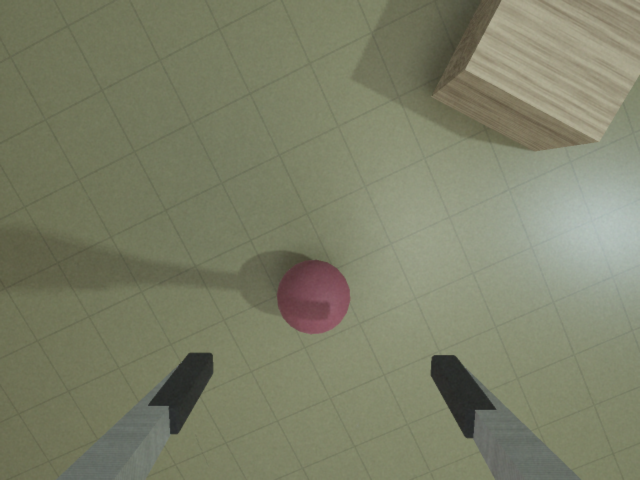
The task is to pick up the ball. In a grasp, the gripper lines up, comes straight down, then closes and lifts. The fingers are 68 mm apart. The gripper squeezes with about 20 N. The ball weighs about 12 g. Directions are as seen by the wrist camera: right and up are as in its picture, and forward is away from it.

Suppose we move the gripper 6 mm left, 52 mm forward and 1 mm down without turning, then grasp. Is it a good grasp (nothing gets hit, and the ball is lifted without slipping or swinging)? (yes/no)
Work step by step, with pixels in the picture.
Open fingertips: [232, 327] and [382, 329]
Their height above the table: 21 mm
Way in: clear.
The fingers overlap it by 8 mm from their tips.
They meet a corner or a slope.
That's too steep for friction to hold.
Answer: no
